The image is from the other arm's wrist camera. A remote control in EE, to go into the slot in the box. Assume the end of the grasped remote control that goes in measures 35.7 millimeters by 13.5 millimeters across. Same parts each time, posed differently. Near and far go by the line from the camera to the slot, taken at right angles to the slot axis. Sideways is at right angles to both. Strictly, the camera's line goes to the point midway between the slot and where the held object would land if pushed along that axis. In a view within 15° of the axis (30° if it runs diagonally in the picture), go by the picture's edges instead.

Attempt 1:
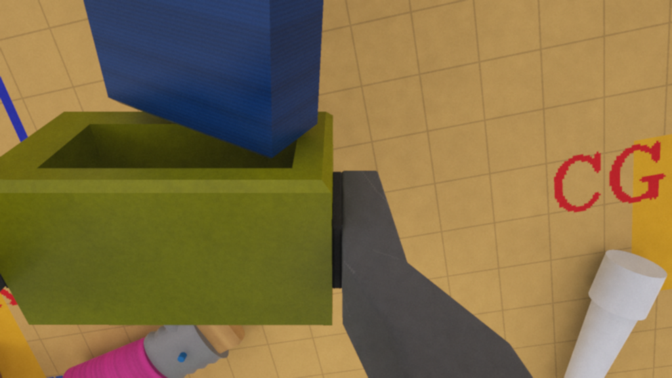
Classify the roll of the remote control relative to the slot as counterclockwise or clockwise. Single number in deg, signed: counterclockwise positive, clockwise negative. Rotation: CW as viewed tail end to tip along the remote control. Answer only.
-28

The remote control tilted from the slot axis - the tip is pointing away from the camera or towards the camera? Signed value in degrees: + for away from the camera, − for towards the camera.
5

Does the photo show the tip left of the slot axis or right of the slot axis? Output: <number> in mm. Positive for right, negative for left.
5.8

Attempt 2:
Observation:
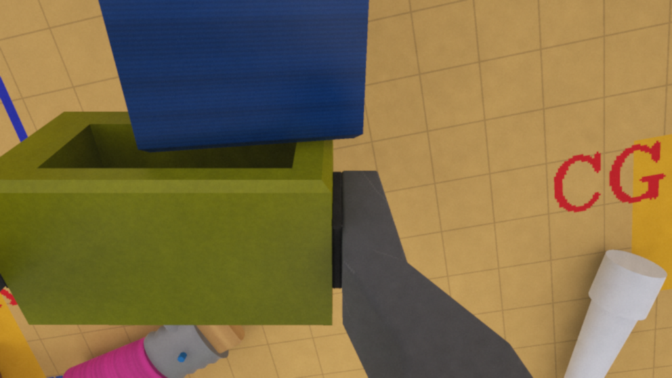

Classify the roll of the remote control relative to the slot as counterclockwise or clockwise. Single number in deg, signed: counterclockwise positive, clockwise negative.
10

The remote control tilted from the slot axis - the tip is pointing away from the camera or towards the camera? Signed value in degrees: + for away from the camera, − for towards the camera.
0

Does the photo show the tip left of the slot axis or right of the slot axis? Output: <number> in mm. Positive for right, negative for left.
12.5

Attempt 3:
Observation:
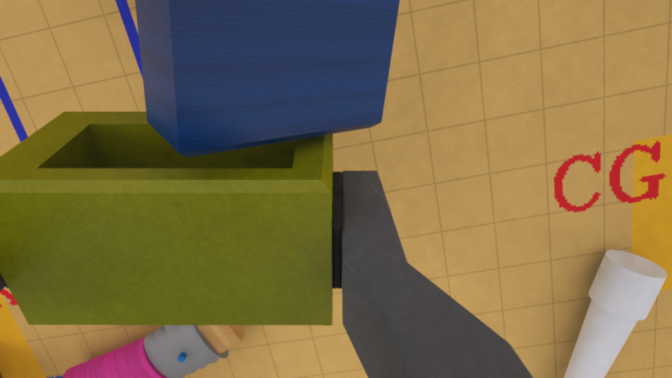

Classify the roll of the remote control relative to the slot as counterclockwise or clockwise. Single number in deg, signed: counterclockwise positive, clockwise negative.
37

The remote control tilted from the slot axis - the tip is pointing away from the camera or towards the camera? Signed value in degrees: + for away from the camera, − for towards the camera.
-4

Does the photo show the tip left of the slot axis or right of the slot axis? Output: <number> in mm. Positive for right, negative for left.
15.2

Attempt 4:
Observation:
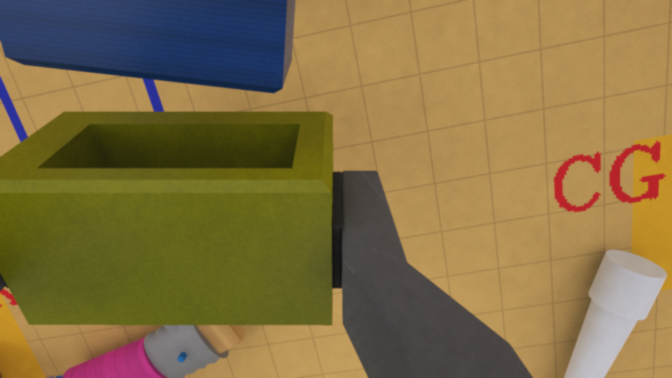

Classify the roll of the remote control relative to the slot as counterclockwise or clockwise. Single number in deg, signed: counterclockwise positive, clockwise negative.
0

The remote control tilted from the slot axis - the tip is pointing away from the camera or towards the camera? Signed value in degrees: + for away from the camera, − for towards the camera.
3

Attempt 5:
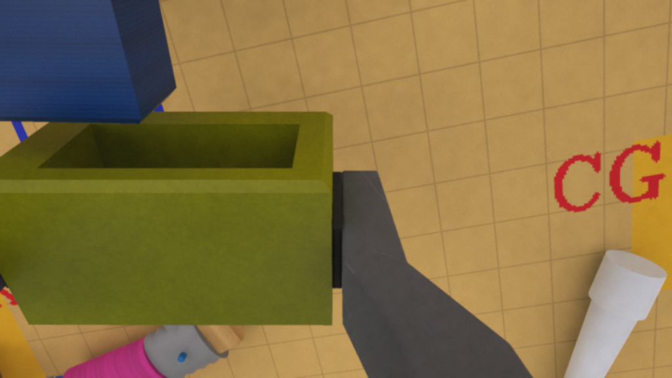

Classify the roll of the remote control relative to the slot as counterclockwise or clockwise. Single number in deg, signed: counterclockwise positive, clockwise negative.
-3

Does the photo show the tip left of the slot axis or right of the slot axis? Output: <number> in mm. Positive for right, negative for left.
-16.9

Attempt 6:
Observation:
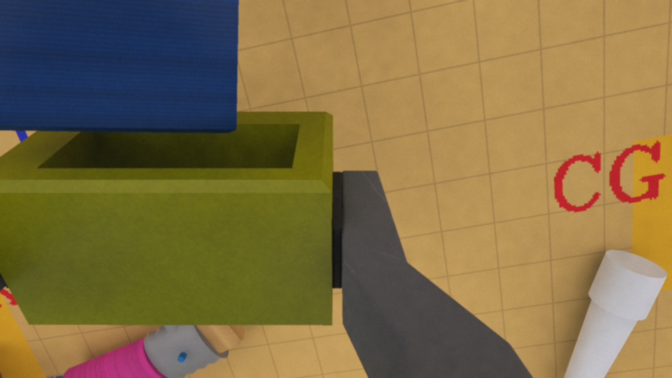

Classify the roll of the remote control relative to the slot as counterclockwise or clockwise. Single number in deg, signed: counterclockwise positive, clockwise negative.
15

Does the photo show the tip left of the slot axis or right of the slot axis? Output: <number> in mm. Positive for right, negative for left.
-8.0

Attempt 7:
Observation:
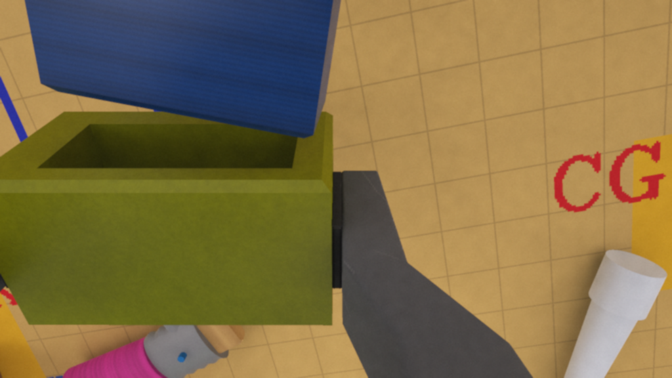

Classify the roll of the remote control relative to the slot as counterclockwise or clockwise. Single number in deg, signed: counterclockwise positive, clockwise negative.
-5

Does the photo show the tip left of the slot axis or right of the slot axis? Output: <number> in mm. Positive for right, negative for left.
3.5

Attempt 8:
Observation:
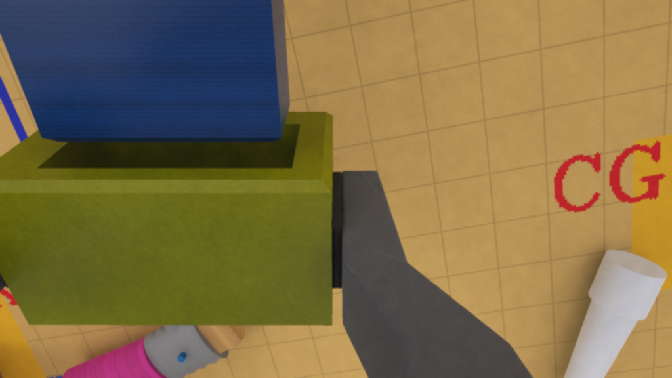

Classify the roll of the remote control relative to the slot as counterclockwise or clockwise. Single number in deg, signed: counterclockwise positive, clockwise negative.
0

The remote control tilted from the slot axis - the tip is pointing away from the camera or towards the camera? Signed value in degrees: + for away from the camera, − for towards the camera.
0

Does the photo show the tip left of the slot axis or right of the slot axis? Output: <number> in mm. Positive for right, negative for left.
0.0
